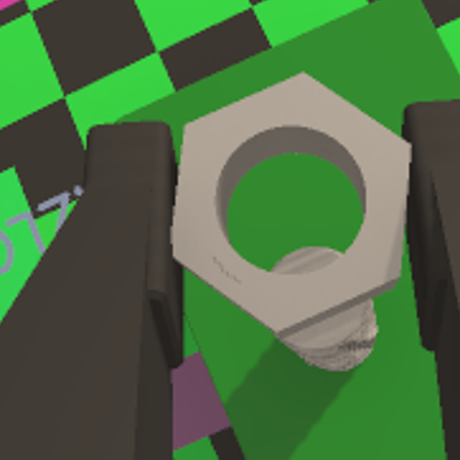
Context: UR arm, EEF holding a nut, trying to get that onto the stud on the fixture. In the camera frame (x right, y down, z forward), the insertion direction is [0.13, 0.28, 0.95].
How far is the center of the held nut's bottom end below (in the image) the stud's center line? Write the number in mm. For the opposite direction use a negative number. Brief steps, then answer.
Bottom at [294, 219], stud at [314, 298]
Gap along the axis ≈ 18.2 mm
Pushed straight on, it lands at [312, 252]
Its miss has a component of 45.8 px up in the image
Scale that way ≈ 9.12 px/mm
Offset = 45.8 / 9.12 = 5.0 mm
So: -5.0
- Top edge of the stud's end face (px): [313, 246]
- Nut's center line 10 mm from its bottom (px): [290, 199]
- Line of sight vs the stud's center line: 9°
